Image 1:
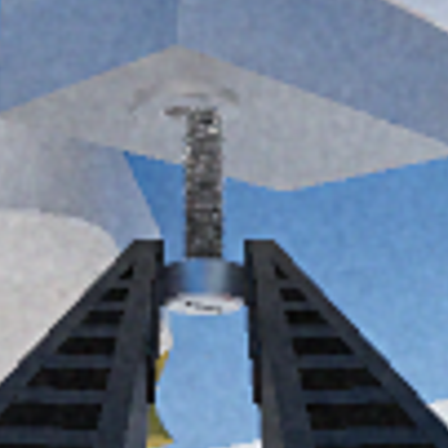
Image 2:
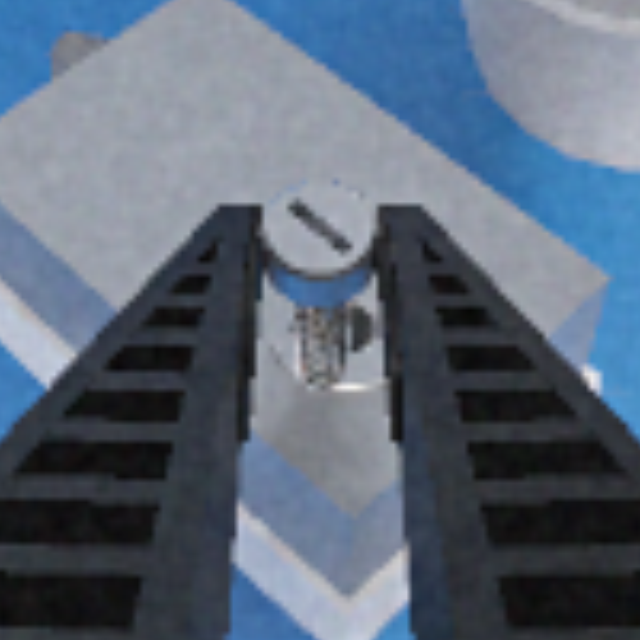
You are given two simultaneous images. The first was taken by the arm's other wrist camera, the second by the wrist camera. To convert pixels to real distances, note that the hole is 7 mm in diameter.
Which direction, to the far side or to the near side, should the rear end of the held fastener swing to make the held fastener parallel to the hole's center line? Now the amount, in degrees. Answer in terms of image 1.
far side, 4.7°

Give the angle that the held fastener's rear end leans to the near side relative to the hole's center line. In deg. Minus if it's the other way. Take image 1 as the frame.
4.7

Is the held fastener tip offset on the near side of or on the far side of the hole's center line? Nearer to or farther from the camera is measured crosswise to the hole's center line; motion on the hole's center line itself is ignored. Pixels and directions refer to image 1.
near side

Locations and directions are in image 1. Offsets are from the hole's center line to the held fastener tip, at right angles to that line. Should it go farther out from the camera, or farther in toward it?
Farther out from the camera, 7.2 mm.

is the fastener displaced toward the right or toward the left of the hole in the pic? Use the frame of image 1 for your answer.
toward the right

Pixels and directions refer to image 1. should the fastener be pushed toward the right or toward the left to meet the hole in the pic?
toward the left
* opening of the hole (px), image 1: [185, 114]
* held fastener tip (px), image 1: [204, 114]
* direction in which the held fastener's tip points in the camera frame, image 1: [0.00, -0.96, 0.28]
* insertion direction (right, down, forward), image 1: [0.01, -0.98, 0.20]
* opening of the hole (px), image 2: [344, 325]
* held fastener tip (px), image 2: [319, 366]
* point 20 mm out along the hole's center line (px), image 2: [348, 219]
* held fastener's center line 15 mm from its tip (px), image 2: [319, 300]
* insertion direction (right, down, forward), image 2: [-0.01, 0.62, 0.78]
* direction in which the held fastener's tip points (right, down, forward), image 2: [0.00, 0.55, 0.83]
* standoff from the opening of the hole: 2.3 mm
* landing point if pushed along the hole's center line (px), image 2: [319, 377]
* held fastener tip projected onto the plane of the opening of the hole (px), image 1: [204, 99]

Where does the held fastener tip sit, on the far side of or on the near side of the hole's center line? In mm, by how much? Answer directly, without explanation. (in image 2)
near side, 7.2 mm

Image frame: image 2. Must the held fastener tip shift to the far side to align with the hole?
yes
